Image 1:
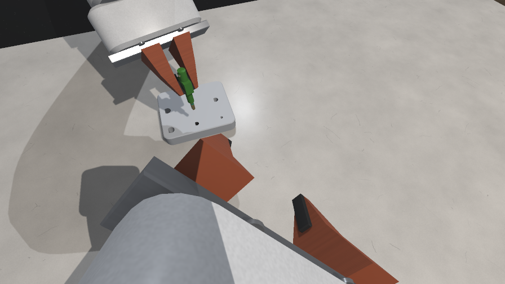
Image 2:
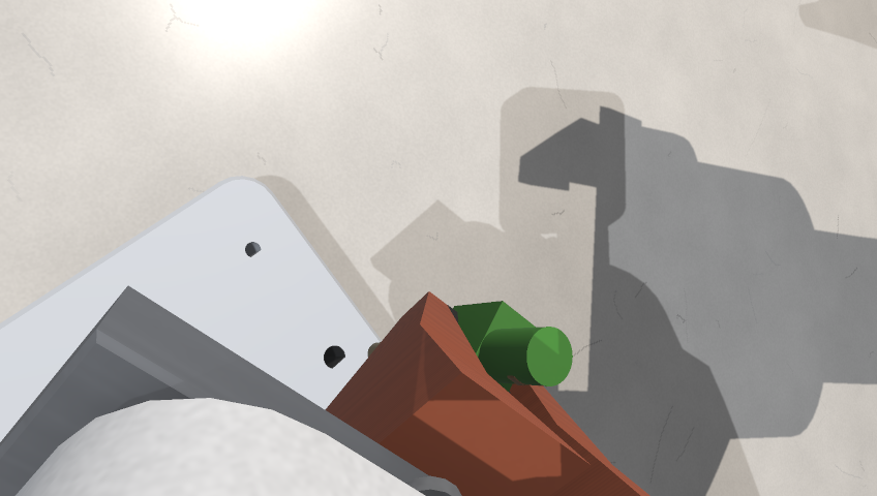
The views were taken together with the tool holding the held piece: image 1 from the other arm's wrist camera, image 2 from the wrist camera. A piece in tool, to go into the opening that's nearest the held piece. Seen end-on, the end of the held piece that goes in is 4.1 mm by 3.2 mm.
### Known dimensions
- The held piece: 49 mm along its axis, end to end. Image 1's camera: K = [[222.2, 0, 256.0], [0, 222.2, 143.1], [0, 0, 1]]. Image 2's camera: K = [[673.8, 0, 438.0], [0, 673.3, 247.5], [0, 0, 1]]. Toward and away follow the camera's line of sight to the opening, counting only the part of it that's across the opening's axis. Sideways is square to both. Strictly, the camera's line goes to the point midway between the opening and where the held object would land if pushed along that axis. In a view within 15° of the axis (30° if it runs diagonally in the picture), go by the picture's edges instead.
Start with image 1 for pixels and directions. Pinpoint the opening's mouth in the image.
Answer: (196, 123)

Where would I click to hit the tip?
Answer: (193, 108)

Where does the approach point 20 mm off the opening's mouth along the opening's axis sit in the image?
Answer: (192, 112)

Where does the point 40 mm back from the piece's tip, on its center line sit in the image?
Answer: (183, 78)

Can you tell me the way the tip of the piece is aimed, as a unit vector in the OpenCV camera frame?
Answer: [-0.03, 0.52, 0.85]

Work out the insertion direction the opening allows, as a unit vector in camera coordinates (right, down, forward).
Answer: [-0.03, 0.52, 0.85]

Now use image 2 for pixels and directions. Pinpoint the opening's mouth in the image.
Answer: (334, 357)

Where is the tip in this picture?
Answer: (377, 353)

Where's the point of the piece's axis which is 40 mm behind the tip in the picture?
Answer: (505, 355)

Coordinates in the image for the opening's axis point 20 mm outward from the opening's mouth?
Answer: (373, 358)

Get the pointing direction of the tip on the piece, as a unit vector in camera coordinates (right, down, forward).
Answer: [-0.49, 0.13, 0.86]

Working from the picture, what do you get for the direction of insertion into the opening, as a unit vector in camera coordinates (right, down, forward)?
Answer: [-0.49, 0.13, 0.86]

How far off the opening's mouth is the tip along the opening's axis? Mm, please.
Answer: 24.7 mm

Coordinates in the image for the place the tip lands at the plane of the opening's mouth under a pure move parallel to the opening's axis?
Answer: (329, 353)

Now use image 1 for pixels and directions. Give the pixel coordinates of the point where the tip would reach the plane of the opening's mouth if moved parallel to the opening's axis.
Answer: (197, 123)

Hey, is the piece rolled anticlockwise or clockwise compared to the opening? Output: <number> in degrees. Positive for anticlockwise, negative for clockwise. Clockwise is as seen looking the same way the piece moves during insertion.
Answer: 18

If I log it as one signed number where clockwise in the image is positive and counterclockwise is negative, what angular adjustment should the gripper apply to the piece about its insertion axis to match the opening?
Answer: 18°

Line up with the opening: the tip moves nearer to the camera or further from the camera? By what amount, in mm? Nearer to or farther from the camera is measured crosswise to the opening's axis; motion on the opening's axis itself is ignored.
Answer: nearer, 0.3 mm

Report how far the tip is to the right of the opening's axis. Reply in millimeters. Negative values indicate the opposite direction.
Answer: 1.5

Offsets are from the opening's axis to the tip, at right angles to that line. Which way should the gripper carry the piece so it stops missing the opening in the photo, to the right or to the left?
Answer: It should carry it to the left.
